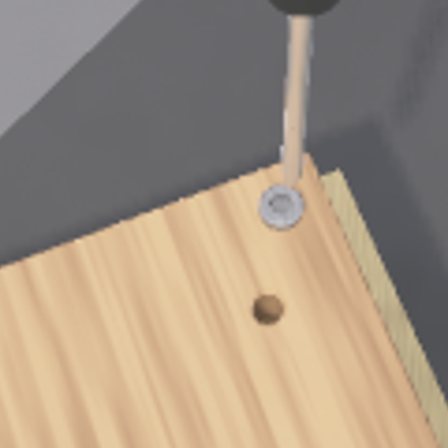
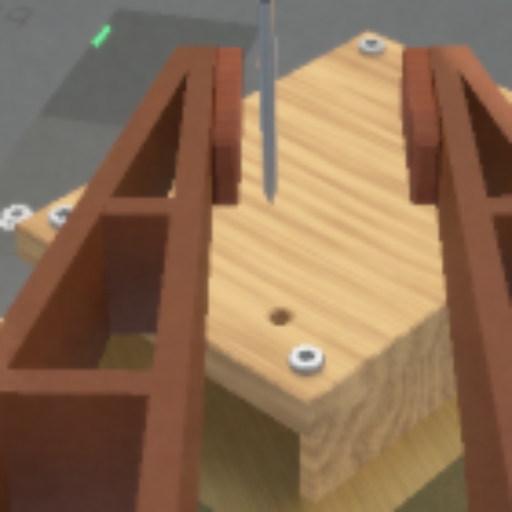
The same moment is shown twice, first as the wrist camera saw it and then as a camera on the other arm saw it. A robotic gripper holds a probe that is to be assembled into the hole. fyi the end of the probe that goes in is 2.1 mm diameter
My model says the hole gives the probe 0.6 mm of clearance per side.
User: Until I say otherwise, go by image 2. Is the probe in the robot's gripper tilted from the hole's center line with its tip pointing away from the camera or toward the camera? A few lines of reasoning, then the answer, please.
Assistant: If it were straight, the probe would be seen about 56° from end-on
It's seen about 51° from end-on
Its back end leans 56 - 51 = 5° toward the camera, so its tip points away from the camera
Final answer: away
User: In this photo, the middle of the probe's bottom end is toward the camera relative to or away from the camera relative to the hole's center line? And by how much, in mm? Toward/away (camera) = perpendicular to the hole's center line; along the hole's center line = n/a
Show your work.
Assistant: Image 2: tip at (270,206), hole at (280,316)
Image 1: tip at (291,189), hole at (267,307)
Let g be the gap along the axis, d the offset away from image 2's camera, and s the offset to the right in image 2
s ≈ -1.1 mm
In image 2 it looks 14.3 mm out along the axis: 0.78 g + 0.62 d = 14.3
In image 1 it looks 10.9 mm out along the axis: 0.4 g - 0.82 d + 0.42 s = 10.9
Solving: g = 21.1 mm, d = -3.5 mm
Final answer: toward, 3.5 mm
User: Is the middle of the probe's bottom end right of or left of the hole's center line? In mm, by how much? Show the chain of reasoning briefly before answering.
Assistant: Tip at (270,206), hole at (280,316)
Gap along the axis ≈ 21.1 mm
Pushed straight in, it lands at (272,332)
Its miss has a component of 8.2 px left
Scale that way ≈ 7.26 px/mm
Offset = 8.2 / 7.26 = 1.1 mm
Final answer: left, 1.1 mm
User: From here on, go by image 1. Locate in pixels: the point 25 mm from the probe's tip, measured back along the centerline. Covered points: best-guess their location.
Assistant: (300,43)
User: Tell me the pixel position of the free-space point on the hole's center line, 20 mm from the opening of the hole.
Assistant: (264,222)
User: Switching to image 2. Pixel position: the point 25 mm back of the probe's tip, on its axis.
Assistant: (266,44)
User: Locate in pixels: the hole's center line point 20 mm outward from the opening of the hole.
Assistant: (279,196)
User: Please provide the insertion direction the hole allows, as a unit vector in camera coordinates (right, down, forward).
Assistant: [0.01, 0.87, 0.50]
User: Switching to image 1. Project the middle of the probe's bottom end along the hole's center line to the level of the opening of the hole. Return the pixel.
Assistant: (292,280)
